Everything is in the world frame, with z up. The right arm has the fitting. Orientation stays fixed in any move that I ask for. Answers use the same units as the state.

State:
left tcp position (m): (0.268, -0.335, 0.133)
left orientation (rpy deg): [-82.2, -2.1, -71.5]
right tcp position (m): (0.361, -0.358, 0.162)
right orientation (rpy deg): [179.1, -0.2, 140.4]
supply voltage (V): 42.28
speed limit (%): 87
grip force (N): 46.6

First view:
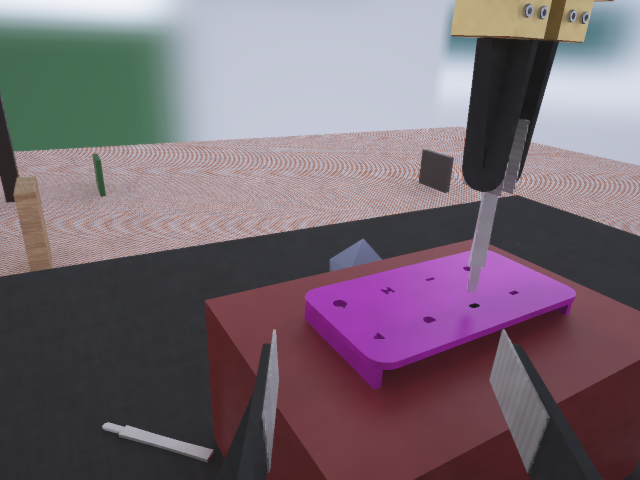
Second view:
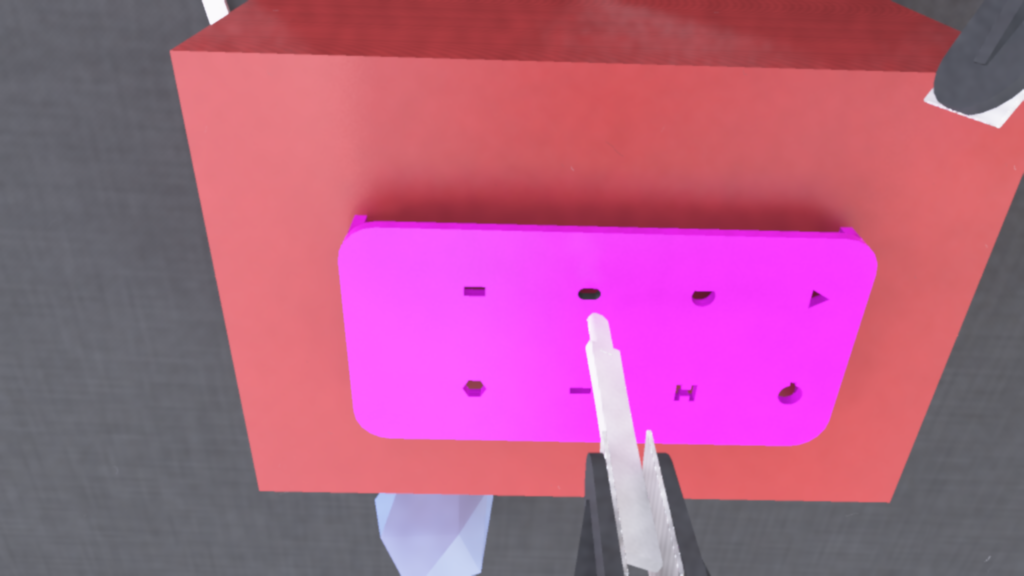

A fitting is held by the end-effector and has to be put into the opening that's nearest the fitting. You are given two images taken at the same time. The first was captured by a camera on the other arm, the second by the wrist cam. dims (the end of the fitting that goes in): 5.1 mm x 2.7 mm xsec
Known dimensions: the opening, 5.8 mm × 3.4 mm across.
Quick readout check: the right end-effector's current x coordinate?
0.361 m
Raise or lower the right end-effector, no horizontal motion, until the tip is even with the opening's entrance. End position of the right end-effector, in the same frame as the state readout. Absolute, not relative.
(0.361, -0.358, 0.155)
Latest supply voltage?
42.28 V
